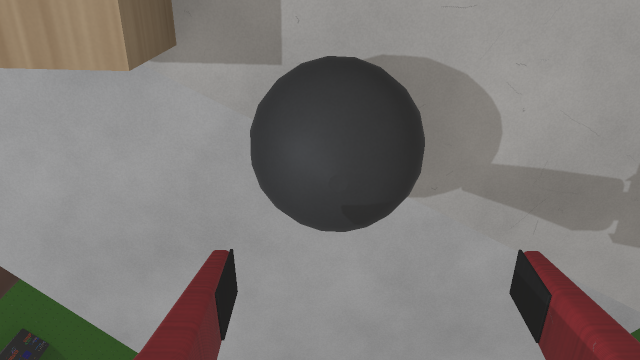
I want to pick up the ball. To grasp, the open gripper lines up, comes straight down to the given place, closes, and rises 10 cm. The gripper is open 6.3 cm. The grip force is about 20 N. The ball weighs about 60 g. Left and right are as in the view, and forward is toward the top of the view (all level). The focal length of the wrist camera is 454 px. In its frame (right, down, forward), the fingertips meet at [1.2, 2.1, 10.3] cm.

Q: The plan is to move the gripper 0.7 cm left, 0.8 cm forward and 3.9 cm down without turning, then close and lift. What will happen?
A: It slips out of the fingers as they lift.

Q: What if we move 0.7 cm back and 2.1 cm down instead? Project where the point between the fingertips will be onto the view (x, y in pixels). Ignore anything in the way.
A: [365, 243]

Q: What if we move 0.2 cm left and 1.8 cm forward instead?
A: [368, 200]

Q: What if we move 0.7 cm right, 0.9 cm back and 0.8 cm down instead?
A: [395, 282]

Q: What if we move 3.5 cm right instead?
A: [530, 273]

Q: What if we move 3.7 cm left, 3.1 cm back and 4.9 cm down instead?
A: [253, 255]

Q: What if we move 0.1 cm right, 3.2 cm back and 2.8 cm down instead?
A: [362, 298]
